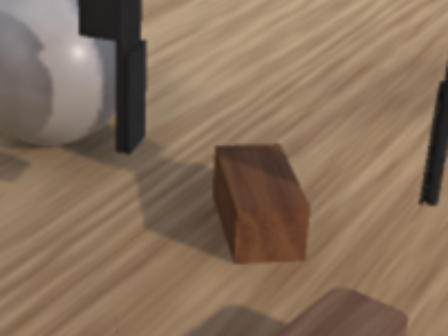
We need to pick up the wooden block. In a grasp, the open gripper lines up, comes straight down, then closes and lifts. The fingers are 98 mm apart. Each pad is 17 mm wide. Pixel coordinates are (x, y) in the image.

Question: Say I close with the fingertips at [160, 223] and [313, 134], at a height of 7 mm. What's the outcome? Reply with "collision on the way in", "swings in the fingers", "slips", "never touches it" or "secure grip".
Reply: slips
